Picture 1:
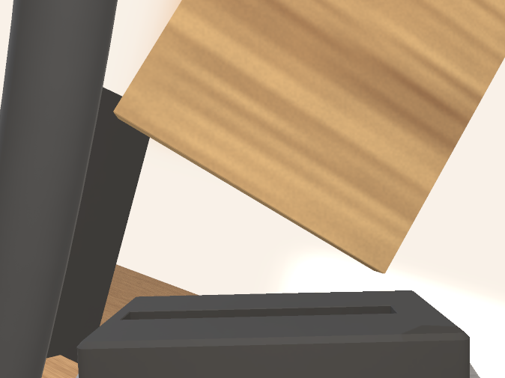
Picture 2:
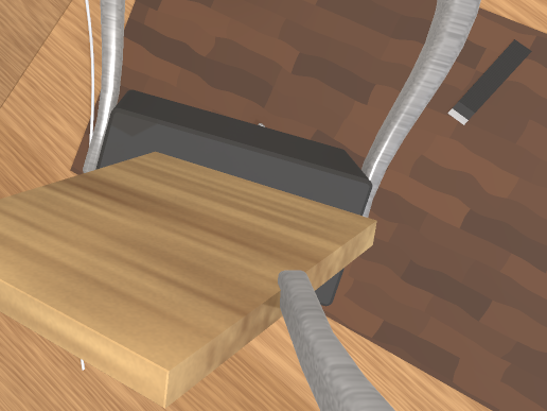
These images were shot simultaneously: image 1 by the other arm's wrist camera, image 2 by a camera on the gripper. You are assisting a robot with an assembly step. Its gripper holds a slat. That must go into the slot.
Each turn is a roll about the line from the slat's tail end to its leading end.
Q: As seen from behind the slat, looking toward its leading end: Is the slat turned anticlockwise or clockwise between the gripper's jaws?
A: Clockwise

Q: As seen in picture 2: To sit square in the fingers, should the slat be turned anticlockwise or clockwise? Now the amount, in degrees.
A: 7° anticlockwise

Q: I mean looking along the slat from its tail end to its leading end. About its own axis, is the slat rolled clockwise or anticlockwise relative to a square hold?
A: Clockwise
